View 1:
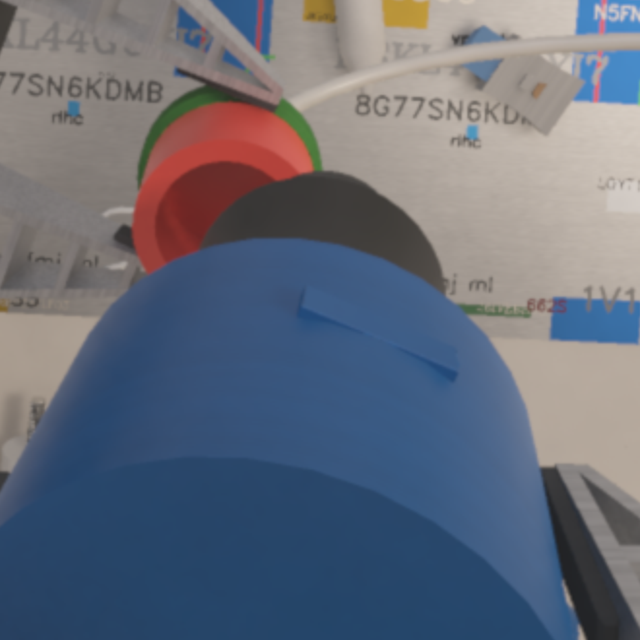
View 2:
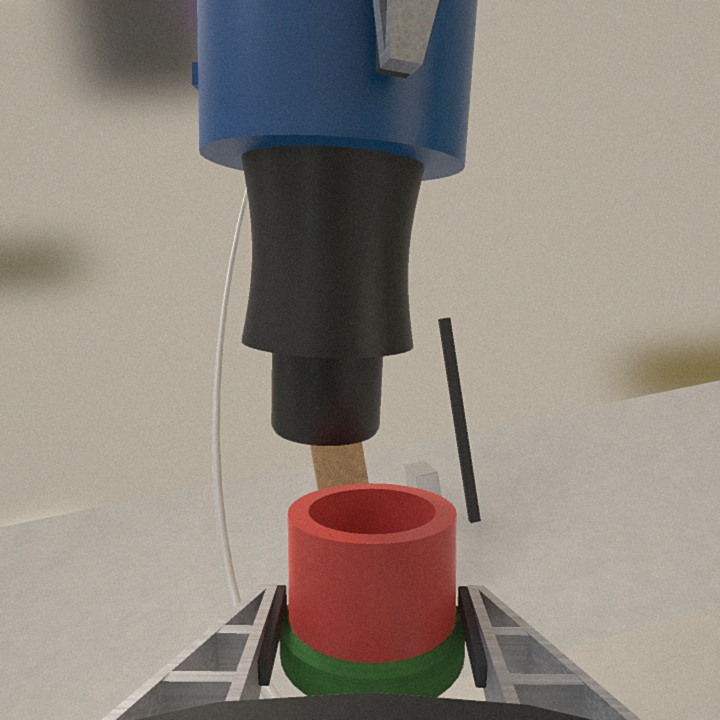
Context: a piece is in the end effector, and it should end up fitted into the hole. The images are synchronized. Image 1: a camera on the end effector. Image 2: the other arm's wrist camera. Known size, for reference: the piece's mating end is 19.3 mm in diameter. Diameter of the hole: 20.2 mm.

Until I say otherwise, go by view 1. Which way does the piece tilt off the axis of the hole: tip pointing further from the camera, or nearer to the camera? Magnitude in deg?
0°
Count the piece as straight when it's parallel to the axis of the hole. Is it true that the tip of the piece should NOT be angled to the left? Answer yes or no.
no
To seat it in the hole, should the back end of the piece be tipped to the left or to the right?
right
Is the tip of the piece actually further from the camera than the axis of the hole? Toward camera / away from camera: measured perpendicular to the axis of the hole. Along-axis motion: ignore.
No
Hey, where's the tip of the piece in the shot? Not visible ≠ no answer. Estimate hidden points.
(326, 237)
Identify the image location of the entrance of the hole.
(225, 228)
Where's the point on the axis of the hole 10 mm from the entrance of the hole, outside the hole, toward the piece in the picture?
(223, 260)
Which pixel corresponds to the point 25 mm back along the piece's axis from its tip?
(310, 338)
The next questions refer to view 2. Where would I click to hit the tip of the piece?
(325, 428)
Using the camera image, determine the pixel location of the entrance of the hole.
(372, 508)
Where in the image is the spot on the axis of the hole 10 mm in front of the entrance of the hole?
(371, 446)
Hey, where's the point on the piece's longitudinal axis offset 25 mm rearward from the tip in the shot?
(330, 287)
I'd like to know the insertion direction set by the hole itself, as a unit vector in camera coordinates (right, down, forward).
[0.00, 1.00, 0.07]
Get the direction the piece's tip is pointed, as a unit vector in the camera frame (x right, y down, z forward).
[-0.04, 0.98, 0.19]
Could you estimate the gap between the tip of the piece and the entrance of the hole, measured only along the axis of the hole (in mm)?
10.7
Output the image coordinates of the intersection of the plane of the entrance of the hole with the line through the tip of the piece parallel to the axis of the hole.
(326, 486)
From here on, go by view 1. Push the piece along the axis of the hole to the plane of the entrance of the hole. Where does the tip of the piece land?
(321, 204)
